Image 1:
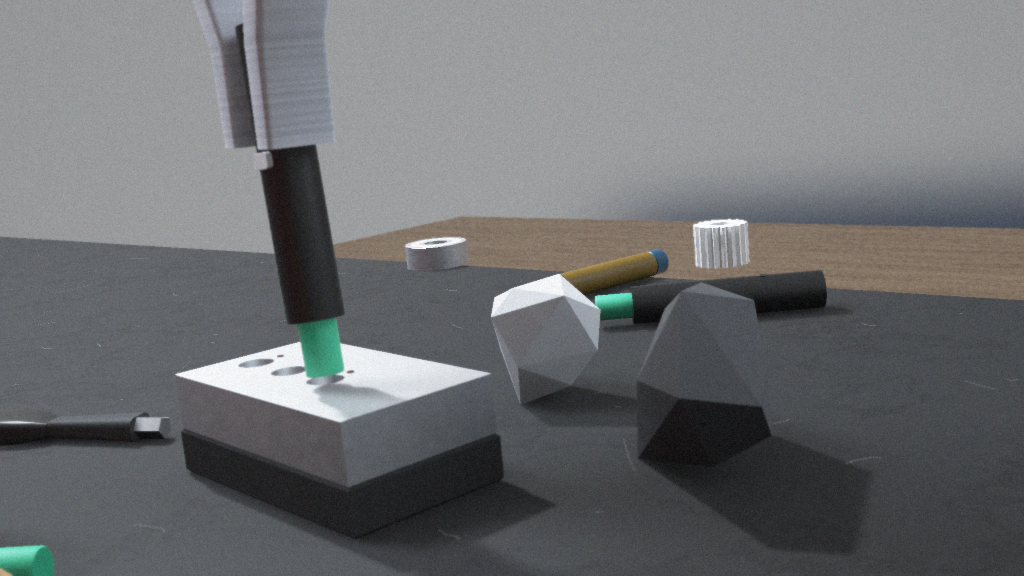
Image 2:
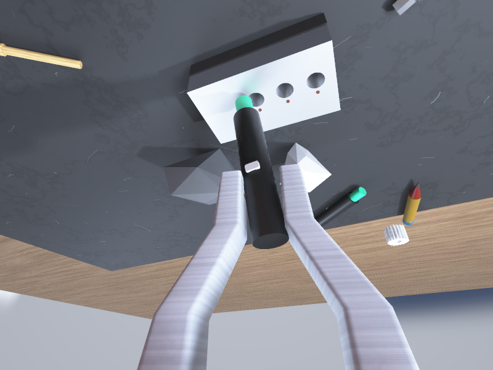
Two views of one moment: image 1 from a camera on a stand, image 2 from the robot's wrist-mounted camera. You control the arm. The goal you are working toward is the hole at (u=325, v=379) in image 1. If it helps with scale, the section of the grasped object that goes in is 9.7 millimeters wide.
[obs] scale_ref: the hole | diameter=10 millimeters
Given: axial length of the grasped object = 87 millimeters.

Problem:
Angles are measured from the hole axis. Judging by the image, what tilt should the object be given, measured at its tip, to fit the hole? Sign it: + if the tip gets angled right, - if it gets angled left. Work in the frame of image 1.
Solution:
-3°
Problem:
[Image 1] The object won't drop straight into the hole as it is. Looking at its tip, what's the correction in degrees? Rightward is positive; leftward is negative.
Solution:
-3°
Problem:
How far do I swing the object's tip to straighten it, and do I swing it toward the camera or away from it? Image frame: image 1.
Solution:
7°, away from the camera
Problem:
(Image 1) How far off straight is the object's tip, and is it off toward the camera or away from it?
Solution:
7°, toward the camera
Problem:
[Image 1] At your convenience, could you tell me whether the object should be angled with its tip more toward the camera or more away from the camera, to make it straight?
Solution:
Away
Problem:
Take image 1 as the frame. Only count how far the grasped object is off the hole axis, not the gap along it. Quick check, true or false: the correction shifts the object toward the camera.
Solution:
False
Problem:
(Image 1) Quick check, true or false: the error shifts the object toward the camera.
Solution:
True
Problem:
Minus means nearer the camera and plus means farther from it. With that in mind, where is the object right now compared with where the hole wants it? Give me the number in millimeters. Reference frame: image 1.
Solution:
-7.4 mm
